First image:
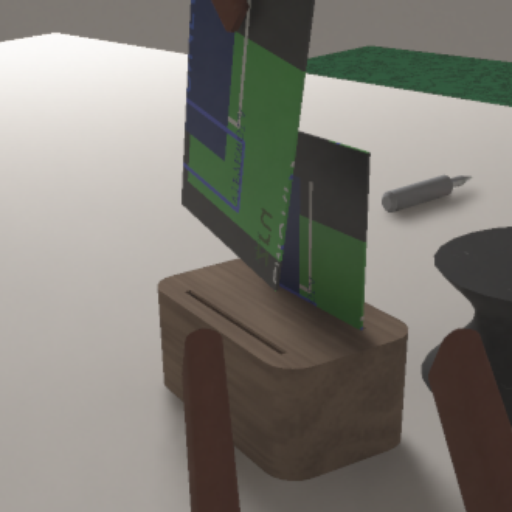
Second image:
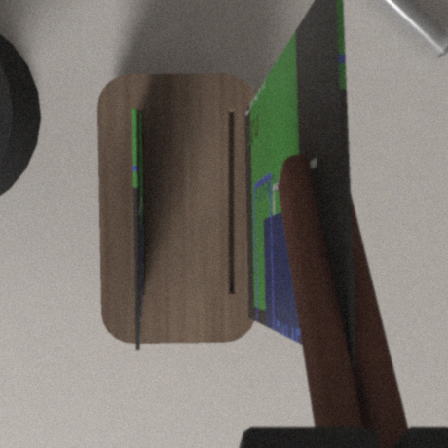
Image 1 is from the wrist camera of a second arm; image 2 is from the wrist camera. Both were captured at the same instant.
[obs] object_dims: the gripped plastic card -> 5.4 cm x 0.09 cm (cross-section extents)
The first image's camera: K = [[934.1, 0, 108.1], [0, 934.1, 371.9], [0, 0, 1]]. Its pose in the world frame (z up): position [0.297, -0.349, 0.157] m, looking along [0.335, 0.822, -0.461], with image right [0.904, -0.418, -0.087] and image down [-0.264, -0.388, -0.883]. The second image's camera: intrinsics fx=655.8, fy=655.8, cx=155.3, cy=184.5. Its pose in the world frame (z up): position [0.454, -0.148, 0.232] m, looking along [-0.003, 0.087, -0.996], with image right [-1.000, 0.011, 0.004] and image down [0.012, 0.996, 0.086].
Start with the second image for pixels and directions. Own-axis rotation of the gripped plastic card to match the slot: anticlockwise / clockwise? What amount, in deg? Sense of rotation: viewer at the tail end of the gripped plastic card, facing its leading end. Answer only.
0.6 degrees anticlockwise
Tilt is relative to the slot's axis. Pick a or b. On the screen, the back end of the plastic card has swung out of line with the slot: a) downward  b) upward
b
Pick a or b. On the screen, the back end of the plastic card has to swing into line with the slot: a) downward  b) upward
a
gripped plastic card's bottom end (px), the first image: (226, 244)
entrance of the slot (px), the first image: (232, 319)
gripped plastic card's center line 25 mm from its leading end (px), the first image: (232, 166)
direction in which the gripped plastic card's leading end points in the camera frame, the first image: [0.01, 0.78, 0.63]
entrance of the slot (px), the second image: (232, 202)
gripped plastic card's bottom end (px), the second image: (248, 213)
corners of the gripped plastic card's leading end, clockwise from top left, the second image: (244, 117), (248, 117), (251, 312), (248, 312)
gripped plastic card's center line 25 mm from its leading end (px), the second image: (265, 204)
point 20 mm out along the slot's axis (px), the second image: (240, 211)
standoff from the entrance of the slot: 24.5 mm
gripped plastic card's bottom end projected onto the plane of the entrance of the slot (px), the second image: (236, 202)
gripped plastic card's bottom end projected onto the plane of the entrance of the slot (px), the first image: (228, 320)
